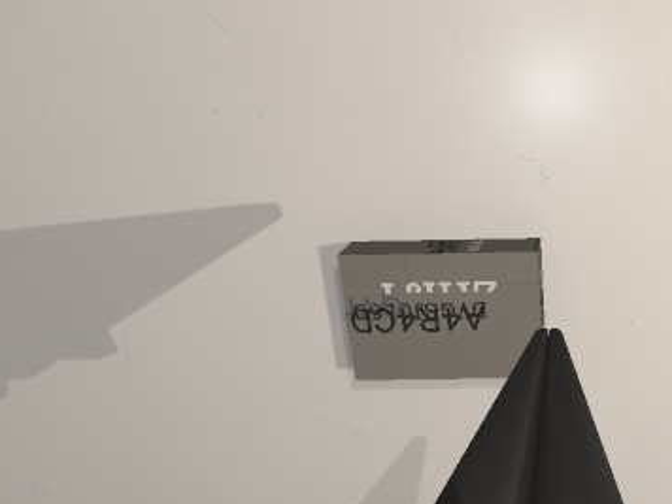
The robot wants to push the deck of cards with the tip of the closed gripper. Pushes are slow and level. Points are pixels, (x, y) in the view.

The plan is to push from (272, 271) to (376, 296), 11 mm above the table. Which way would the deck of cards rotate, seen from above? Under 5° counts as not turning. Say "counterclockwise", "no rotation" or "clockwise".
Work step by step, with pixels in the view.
In the view, it goes mostly right.
The center of mass is at (447, 309).
The push's line passes through the center of mass.
Pushing right, through the center of mass, slides it with almost no turn.
Answer: no rotation
